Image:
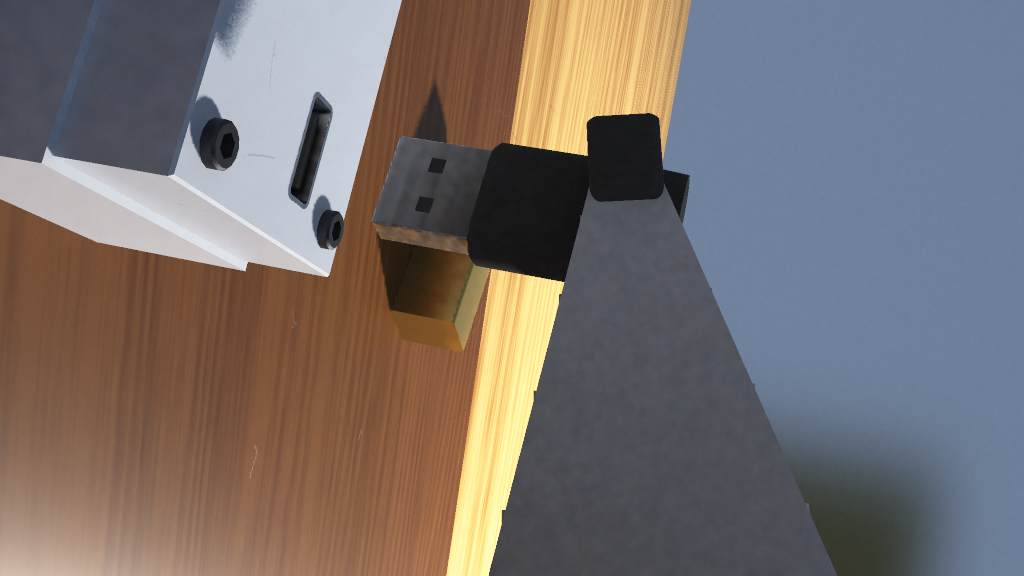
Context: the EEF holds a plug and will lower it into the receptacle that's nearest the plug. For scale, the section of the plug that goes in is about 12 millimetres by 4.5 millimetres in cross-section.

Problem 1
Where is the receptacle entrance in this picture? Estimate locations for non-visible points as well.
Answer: [310, 150]
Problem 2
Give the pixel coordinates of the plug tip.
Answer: [389, 186]
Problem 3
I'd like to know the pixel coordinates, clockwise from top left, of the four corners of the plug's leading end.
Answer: [400, 134], [408, 154], [379, 239], [369, 221]
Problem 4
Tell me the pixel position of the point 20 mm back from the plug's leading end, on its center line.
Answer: [551, 214]
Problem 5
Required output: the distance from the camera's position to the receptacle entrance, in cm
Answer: 12.6 cm
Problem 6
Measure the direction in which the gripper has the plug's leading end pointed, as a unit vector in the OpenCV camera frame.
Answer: [-0.96, -0.18, 0.22]
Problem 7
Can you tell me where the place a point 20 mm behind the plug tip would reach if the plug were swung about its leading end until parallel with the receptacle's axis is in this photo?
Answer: [551, 214]
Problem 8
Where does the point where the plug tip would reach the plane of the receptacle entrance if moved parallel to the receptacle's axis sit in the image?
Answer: [299, 171]
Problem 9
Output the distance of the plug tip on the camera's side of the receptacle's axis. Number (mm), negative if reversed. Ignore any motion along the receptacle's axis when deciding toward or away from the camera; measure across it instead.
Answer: 2.4
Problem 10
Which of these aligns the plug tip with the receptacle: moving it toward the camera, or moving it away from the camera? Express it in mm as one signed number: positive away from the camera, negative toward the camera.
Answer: 2.4
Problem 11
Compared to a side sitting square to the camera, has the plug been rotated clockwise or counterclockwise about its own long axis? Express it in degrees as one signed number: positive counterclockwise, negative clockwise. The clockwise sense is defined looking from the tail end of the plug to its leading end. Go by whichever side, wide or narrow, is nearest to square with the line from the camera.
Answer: -27
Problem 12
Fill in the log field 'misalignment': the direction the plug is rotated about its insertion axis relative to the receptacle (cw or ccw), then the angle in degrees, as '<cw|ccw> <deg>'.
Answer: cw 11
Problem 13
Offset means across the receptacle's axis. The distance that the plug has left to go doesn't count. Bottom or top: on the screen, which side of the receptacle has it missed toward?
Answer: bottom
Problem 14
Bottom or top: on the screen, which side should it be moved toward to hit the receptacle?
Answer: top
